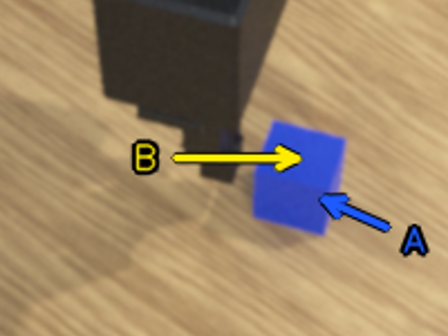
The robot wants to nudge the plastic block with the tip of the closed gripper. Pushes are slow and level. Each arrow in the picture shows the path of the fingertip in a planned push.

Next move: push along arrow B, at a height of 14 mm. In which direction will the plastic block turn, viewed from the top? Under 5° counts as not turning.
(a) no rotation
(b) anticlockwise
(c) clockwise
c
